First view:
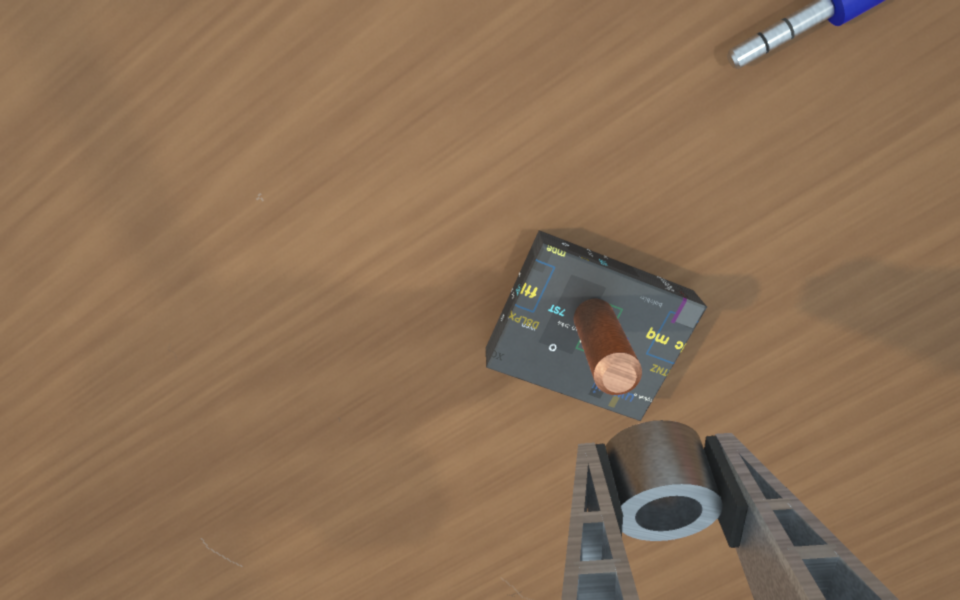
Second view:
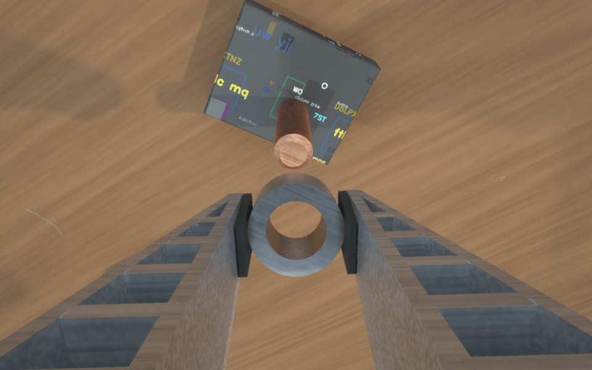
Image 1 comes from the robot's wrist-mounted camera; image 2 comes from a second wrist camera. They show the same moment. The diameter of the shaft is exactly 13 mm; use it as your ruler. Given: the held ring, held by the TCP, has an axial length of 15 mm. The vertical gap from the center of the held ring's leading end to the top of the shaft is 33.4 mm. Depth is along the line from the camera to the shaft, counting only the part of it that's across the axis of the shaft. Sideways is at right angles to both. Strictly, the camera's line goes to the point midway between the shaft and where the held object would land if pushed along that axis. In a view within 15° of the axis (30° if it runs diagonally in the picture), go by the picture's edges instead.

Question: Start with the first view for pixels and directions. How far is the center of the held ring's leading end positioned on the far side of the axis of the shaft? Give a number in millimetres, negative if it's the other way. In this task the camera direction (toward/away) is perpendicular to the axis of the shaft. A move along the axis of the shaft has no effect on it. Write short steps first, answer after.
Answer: The first view: leading end at (651, 449), shaft at (619, 378)
The second view: leading end at (295, 213), shaft at (293, 154)
Let g be the gap along the axis, d the offset away from the first view's camera, and s the offset to the right in the first view
s ≈ 0.3 mm
In the first view it looks 16.9 mm out along the axis: 0.53 g + 0.85 d = 16.9
In the second view it looks 15.0 mm out along the axis: 0.42 g - 0.85 d + 0.31 s = 15.0
Solving: g = 33.5 mm, d = -1.0 mm
=> -1.0
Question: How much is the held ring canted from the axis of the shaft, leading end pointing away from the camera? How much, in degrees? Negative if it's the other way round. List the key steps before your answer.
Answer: If it were straight, the held ring would be seen about 38° from end-on
It's seen about 56° from end-on
Its back end leans 56 - 38 = 18° away from the camera, so its leading end points towards the camera
=> -18
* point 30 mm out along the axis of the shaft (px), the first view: (647, 444)
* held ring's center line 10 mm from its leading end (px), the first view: (662, 490)
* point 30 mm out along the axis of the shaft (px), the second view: (294, 202)
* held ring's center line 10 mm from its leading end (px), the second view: (295, 224)
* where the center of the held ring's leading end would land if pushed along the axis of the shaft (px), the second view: (293, 157)
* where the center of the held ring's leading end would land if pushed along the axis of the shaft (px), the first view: (619, 374)
